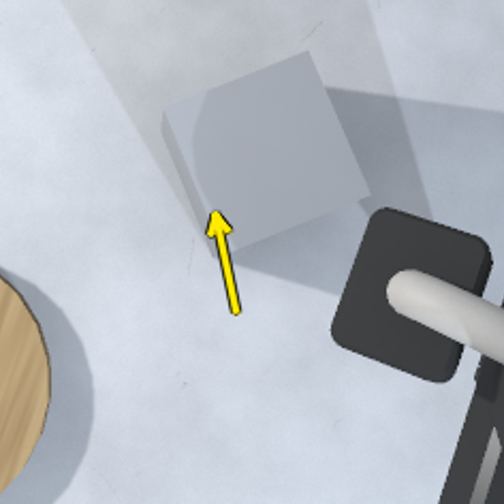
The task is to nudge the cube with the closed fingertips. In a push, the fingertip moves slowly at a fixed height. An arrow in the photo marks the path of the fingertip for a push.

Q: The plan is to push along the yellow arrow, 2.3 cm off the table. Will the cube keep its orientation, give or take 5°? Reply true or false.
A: false
